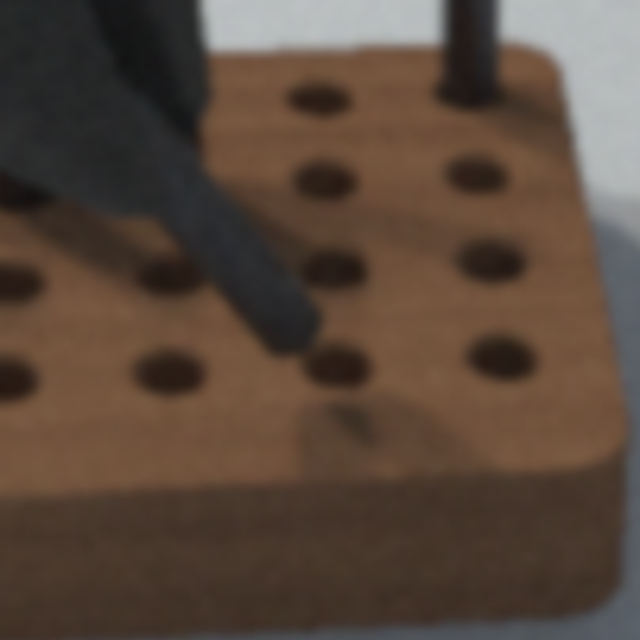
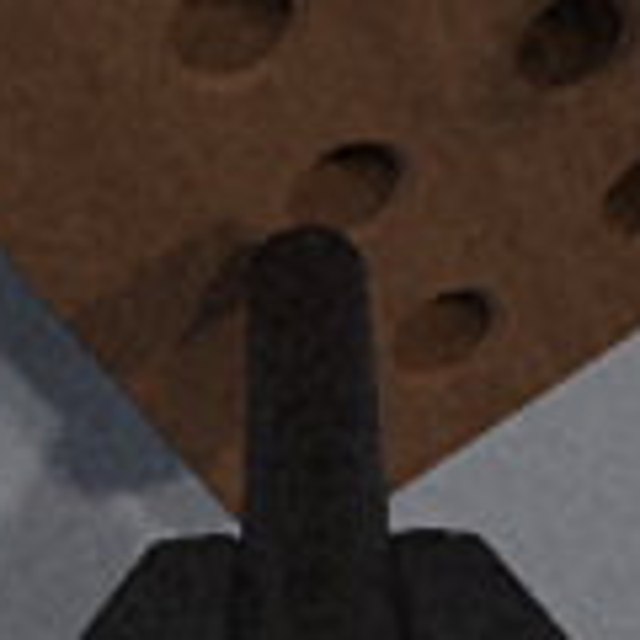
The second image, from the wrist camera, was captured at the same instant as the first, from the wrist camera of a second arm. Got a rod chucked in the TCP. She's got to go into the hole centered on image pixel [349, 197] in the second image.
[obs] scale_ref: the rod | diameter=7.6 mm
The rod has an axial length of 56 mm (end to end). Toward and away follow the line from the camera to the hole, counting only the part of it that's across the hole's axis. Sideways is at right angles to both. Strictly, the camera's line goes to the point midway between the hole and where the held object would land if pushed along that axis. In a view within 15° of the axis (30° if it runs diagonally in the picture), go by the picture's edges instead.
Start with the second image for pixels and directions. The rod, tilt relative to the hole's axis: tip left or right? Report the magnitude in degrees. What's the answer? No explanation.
right, 11.2 degrees
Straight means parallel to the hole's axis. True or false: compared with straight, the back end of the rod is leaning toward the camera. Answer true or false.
true
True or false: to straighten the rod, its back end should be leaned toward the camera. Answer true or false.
false
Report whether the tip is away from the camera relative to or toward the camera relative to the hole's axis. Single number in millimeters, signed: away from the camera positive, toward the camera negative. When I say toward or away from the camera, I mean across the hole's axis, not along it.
-4.4
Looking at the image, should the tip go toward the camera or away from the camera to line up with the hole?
away
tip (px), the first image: (297, 335)
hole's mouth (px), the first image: (340, 363)
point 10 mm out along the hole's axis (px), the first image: (338, 291)
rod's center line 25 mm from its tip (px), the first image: (182, 196)
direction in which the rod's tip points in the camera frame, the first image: [0.43, 0.60, 0.67]
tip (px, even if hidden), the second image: (307, 273)
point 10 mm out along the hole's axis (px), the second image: (411, 297)
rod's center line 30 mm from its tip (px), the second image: (315, 533)
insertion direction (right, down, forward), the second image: [-0.37, -0.49, 0.79]
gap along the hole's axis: 7.6 mm
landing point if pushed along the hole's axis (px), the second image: (264, 196)
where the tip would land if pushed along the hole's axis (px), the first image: (299, 390)
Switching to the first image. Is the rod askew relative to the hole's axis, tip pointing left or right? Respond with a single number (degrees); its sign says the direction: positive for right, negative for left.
26.6
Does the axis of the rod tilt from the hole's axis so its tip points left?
no
